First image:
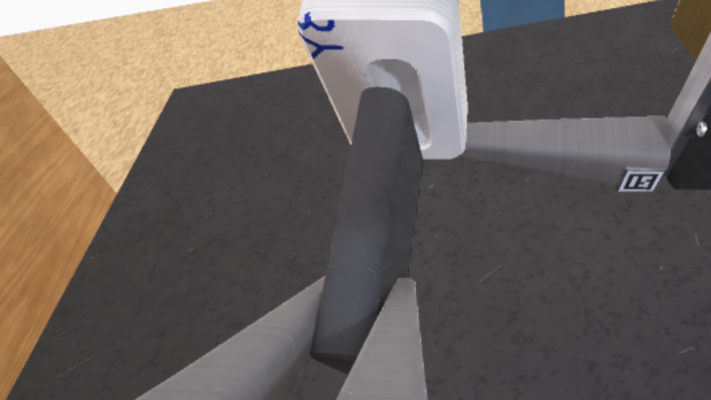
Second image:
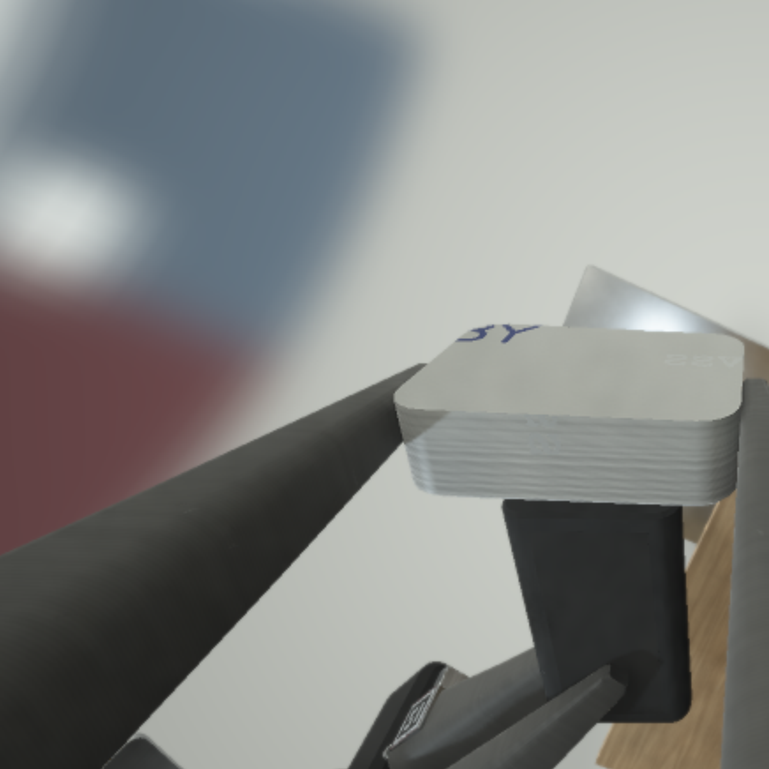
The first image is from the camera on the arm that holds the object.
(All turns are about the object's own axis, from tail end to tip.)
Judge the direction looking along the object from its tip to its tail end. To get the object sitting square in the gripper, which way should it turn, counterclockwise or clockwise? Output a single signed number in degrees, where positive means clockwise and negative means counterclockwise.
-2
